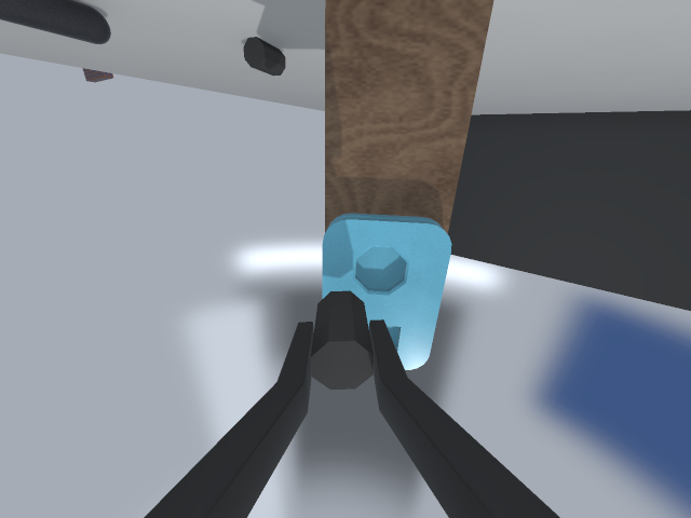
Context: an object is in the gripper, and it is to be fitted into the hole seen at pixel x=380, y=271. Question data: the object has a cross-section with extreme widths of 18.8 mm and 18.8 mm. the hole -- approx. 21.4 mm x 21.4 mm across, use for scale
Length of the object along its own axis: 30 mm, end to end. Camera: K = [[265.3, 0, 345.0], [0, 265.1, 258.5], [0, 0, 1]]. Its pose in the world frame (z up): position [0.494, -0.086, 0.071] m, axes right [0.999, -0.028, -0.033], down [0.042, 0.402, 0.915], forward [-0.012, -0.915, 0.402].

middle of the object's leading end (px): [341, 311]
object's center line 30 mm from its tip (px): [342, 365]
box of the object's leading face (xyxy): [317, 290, 364, 330]
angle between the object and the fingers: 0°
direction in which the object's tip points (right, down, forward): [-0.03, -0.37, 0.93]
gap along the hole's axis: 13.1 mm
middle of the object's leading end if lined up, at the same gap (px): [381, 286]
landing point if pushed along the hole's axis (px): [343, 294]
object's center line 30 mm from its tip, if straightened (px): [332, 367]
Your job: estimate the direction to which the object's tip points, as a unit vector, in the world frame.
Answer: [-0.06, -1.00, 0.03]
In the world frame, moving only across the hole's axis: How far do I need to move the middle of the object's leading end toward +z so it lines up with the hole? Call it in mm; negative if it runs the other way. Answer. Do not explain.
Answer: -13.1
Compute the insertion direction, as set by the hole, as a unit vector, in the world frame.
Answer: [0.05, -1.00, 0.00]
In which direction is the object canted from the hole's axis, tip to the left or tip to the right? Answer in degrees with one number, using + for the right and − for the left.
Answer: -6
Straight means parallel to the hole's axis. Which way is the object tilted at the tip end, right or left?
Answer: Left
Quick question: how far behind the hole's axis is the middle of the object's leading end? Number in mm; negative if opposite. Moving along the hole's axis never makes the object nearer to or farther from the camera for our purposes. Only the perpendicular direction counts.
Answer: 12.8
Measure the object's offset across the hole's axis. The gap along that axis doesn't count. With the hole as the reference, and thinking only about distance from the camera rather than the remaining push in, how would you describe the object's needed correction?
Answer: Closer to the camera
